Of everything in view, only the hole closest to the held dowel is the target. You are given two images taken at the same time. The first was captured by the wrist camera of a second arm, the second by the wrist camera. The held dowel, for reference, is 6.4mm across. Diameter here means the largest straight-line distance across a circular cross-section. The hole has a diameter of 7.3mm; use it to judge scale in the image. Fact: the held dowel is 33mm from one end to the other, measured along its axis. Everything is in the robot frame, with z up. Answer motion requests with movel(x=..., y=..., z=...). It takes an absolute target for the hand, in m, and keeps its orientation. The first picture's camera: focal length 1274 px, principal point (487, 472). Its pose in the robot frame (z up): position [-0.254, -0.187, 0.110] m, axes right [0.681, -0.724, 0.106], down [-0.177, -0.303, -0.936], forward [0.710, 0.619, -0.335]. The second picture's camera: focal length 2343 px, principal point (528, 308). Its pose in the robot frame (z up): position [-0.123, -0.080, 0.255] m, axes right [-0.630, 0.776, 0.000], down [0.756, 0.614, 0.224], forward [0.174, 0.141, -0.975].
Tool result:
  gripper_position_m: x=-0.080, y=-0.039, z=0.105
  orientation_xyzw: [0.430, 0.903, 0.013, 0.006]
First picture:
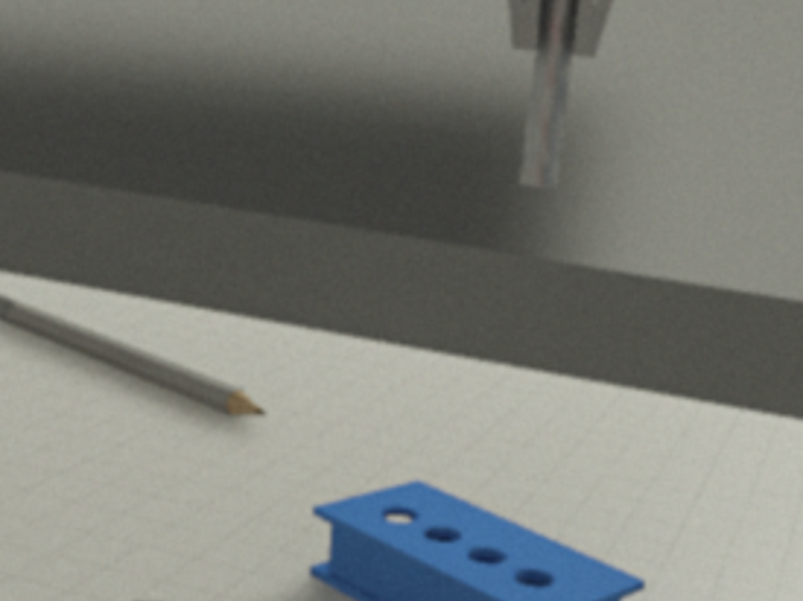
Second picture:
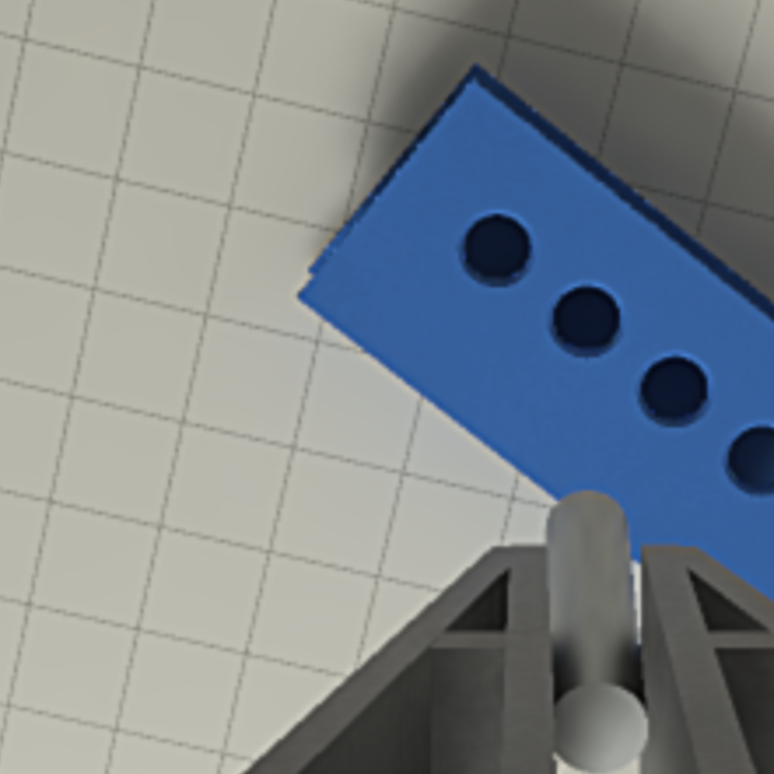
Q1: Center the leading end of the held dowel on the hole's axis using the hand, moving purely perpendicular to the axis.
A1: movel(x=-0.081, y=-0.038, z=0.105)
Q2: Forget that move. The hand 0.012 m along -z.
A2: movel(x=-0.080, y=-0.039, z=0.093)
